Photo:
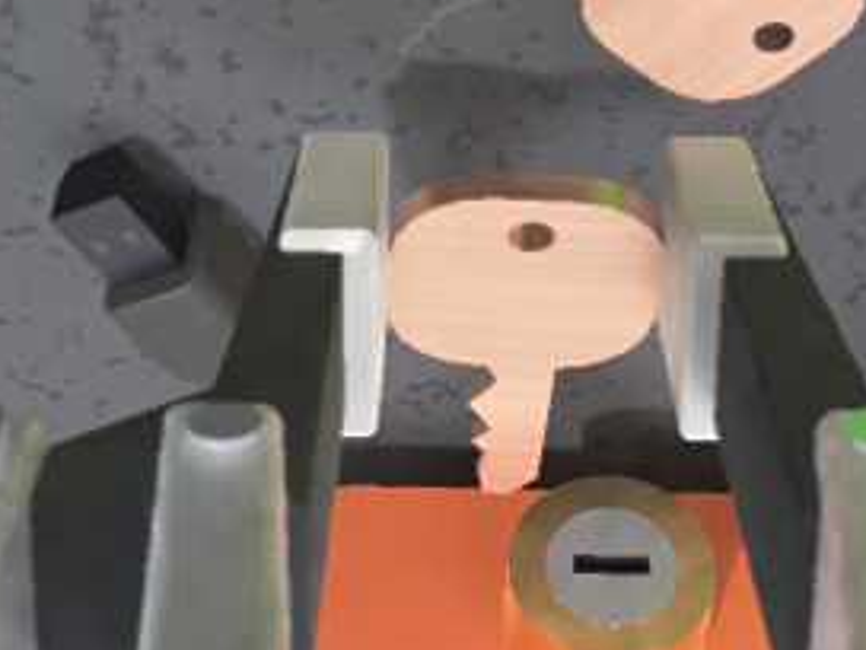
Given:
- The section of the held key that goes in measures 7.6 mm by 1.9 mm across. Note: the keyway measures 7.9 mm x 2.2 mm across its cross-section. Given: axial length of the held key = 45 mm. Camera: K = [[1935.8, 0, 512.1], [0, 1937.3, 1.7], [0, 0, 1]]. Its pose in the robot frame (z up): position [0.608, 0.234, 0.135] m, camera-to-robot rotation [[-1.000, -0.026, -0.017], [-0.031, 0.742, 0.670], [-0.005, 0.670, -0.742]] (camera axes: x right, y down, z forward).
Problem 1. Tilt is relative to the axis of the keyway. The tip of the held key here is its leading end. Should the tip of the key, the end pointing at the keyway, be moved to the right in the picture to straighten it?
Yes
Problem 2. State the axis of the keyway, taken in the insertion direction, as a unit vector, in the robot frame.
[0.00, 1.00, 0.00]
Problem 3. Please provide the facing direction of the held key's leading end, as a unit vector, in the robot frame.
[0.05, 1.00, -0.05]
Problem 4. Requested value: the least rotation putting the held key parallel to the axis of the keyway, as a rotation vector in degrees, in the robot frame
[3, 0, 3]
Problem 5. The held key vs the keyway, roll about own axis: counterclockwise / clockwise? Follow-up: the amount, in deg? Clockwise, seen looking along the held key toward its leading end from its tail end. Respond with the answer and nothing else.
Counterclockwise, 1°
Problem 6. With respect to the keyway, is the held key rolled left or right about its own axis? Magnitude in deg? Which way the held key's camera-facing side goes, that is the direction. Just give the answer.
Right, 1°
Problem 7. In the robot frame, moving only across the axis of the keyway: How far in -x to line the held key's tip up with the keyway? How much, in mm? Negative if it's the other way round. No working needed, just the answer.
12
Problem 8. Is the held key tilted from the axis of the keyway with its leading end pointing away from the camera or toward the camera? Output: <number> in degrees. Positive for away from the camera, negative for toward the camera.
3
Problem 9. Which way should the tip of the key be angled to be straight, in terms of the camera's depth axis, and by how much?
Toward the camera, 3°
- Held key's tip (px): (494, 484)
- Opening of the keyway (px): (611, 565)
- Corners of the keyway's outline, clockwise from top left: (572, 554), (649, 556), (650, 575), (573, 573)
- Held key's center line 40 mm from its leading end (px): (530, 229)
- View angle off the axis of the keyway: 32°
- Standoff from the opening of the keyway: 13 mm
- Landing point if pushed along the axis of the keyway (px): (491, 560)
